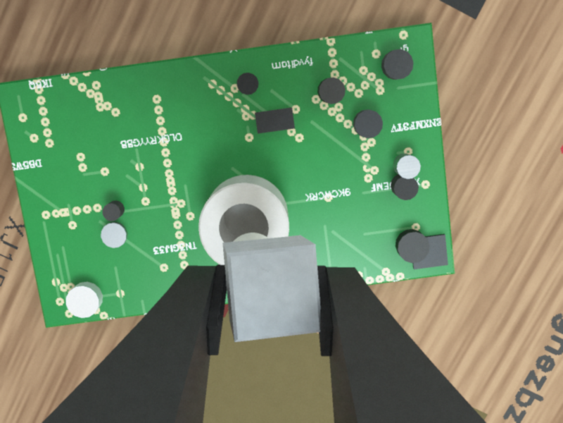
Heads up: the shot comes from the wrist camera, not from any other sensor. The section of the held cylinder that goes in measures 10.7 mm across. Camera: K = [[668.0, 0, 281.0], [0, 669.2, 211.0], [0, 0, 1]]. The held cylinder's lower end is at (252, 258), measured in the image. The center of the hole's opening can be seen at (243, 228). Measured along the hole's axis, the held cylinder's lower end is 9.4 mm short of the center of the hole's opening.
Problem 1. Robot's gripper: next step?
Tilt the held cylinder's rear end 7 degrees to the left and 7 degrees toward the bottom of the picture, pivoting on its leading end. Move the held cylinder 2 mm to the left and 4 mm toward the top of the picture. Then push it straight in.
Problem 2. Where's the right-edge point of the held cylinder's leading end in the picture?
(277, 258)
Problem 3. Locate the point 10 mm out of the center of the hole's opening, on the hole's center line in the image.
(241, 238)
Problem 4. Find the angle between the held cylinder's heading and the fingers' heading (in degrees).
24 degrees
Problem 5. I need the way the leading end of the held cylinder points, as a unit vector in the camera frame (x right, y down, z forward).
[-0.13, -0.06, 0.99]
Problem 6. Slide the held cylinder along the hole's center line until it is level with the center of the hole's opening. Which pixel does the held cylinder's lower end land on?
(254, 248)
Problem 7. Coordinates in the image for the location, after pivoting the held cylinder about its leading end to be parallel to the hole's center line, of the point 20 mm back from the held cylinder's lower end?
(248, 286)
